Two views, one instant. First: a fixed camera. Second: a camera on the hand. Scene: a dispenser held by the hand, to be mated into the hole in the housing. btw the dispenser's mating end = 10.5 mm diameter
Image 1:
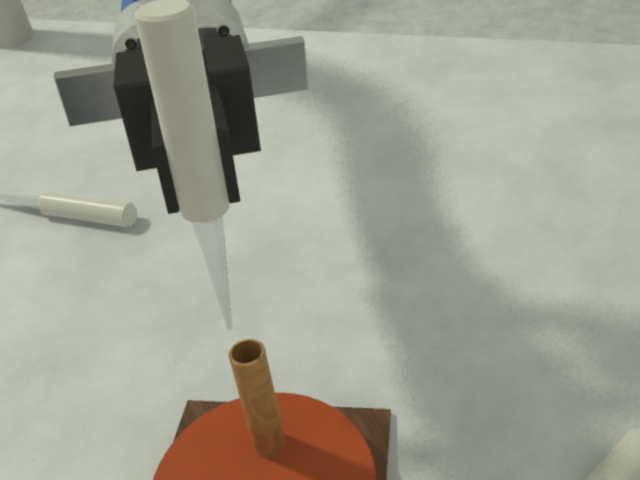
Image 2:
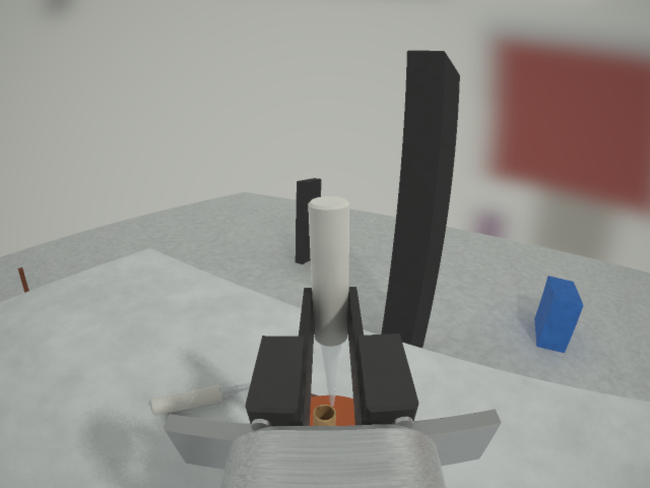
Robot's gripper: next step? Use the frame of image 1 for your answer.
Swing the dispenser's tail end 2° left, pivoting on its tip. Move the dispenser 3.8 mm right and 2.8 mm towards the camera. Then slide it straight in.

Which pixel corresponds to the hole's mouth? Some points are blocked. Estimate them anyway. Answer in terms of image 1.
(246, 351)

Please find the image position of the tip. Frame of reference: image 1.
(229, 327)

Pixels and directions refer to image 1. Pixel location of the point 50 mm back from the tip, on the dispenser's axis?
(206, 213)

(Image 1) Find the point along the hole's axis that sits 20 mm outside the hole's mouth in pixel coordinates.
(236, 312)

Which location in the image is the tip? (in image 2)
(332, 404)

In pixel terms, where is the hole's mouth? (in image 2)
(324, 412)

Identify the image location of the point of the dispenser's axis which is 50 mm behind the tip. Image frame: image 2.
(331, 338)

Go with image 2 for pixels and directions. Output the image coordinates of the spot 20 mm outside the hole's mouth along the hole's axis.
(325, 391)

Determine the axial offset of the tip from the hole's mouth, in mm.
11.2 mm

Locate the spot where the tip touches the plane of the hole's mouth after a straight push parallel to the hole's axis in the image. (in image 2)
(331, 416)

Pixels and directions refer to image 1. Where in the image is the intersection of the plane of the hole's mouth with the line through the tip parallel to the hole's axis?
(235, 349)

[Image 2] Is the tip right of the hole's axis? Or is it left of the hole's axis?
right

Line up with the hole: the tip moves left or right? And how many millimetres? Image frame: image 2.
left, 4.0 mm
